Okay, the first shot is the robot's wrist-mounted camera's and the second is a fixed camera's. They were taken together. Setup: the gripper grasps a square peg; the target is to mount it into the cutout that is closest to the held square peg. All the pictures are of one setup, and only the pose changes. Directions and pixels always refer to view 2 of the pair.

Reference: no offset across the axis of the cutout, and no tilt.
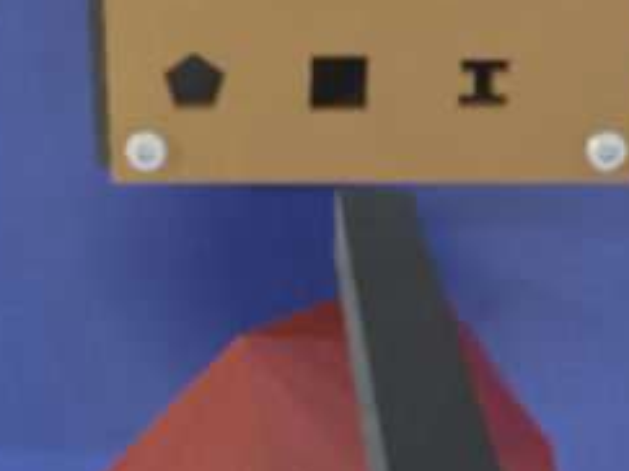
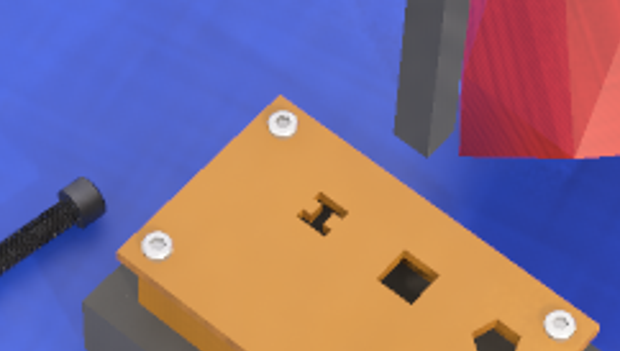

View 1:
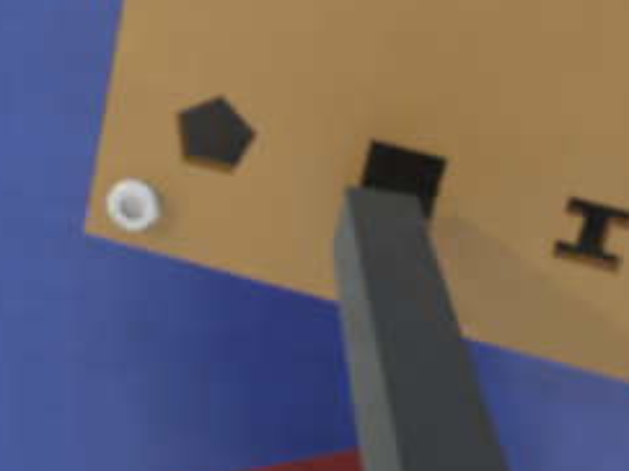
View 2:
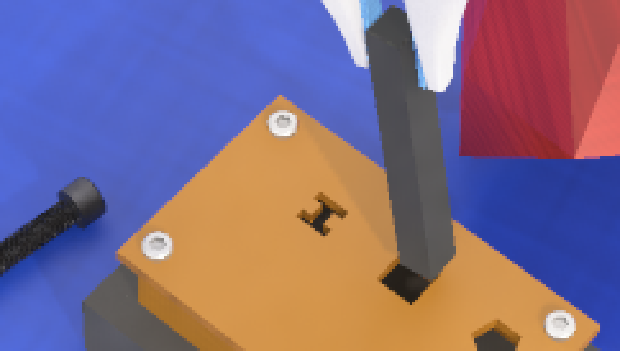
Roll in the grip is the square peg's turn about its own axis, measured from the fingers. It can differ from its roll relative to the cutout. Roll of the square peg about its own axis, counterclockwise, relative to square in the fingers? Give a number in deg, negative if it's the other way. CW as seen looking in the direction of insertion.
-10
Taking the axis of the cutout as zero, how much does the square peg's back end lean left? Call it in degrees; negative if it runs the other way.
9
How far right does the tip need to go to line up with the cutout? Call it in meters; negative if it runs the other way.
-0.0035
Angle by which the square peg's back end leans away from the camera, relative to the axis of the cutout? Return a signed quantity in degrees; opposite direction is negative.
6
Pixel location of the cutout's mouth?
(407, 277)
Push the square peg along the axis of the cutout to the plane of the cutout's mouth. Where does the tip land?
(427, 270)
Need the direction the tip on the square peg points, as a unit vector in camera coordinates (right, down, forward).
[0.09, 0.74, 0.67]

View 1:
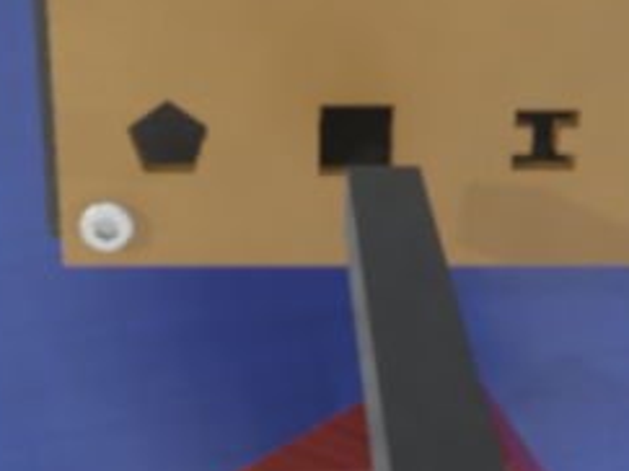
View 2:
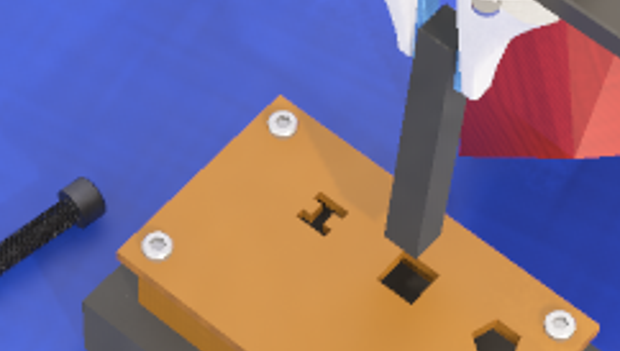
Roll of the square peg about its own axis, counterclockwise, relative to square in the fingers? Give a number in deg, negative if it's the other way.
0
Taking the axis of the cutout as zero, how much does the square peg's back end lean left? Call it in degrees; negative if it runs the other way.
-2
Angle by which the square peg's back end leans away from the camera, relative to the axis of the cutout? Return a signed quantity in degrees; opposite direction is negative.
2
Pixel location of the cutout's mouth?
(407, 277)
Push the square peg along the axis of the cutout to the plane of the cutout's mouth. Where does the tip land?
(409, 261)
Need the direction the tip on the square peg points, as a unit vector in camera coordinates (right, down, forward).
[-0.10, 0.67, 0.74]

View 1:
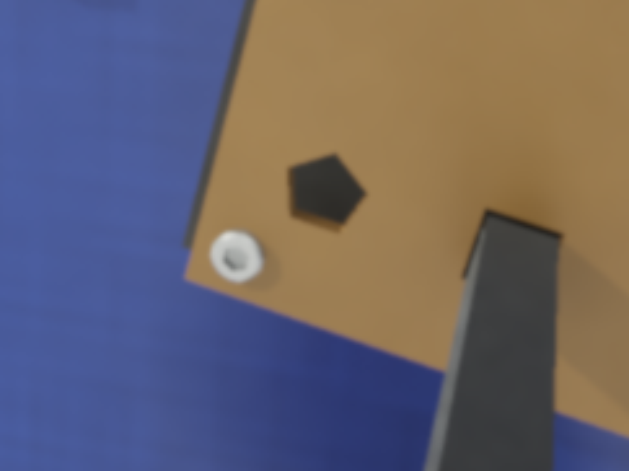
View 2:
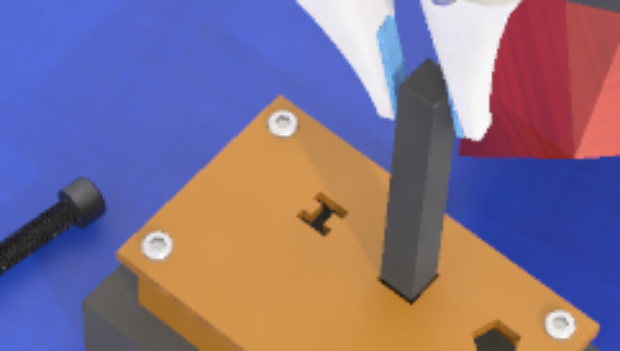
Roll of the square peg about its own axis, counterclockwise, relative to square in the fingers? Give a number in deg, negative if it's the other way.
-15
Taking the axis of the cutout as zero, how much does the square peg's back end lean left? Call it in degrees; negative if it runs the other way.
0
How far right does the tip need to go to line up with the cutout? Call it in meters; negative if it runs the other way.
-0.0001
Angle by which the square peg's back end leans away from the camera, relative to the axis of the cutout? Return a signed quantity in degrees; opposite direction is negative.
0
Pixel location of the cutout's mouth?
(407, 277)
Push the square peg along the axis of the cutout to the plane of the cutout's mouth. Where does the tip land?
(408, 276)
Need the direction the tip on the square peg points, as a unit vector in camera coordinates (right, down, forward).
[-0.06, 0.65, 0.76]
